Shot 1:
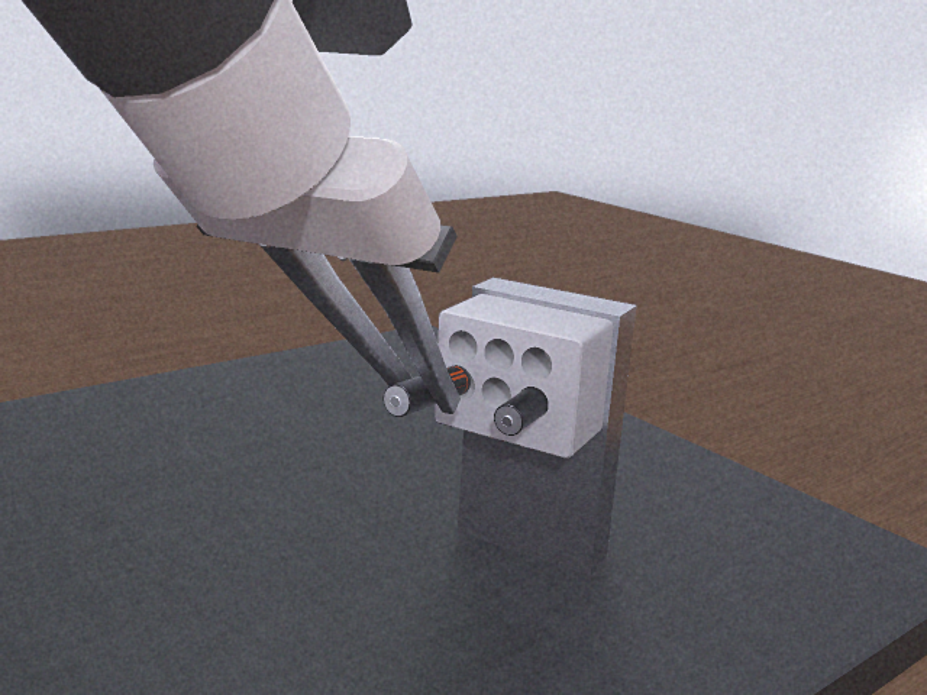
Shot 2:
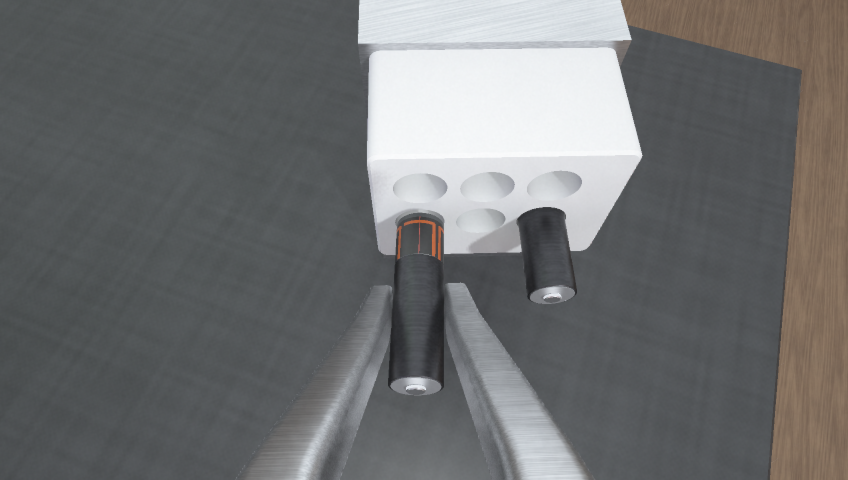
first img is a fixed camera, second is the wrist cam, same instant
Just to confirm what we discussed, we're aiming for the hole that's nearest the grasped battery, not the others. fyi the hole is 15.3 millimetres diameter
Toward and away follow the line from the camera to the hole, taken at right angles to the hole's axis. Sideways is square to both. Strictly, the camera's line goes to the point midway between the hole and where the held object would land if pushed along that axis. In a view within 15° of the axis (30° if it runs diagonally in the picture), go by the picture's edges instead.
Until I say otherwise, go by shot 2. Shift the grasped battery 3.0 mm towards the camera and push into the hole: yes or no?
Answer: No. That move goes the wrong way. Swing the grasped battery's tail end 3° right and 6° away from the camera, pivoting on its leading end. Move the grasped battery 3.0 mm away from the camera. Then guide it straight in.
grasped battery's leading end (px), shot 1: (458, 380)
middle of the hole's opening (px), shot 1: (460, 384)
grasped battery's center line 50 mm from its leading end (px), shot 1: (396, 400)
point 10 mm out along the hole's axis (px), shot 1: (450, 390)
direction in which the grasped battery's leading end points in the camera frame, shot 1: [0.52, -0.15, 0.84]
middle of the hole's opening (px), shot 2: (419, 222)
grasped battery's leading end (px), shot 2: (420, 225)
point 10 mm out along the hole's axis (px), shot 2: (420, 251)
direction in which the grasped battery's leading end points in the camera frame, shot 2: [0.02, -0.83, 0.55]
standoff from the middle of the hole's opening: 3.0 mm
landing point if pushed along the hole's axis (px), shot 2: (420, 217)
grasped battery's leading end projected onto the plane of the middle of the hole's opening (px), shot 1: (461, 378)
